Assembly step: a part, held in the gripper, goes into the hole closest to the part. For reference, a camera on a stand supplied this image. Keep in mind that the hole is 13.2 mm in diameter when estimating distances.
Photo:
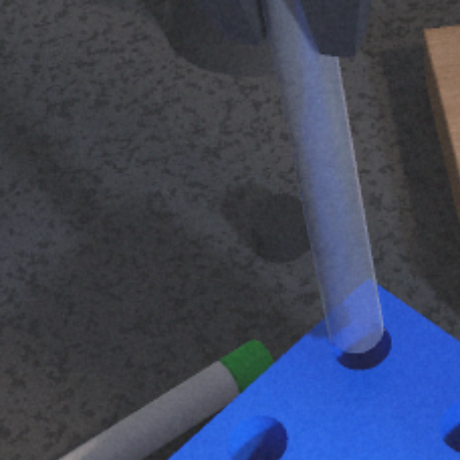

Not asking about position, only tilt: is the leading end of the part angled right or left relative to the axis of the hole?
Left
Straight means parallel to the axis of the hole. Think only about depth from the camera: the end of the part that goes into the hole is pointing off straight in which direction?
Toward the camera
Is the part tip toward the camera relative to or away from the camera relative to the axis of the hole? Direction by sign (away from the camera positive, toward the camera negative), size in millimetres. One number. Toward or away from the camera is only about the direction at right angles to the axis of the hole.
-2
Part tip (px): (356, 333)
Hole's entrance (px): (361, 345)
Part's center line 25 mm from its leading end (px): (341, 252)
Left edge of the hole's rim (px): (332, 352)
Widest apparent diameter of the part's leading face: 50 px
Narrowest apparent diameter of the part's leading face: 38 px
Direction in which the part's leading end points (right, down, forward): [0.16, 0.79, 0.59]
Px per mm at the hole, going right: 4.5
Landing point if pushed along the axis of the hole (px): (361, 352)
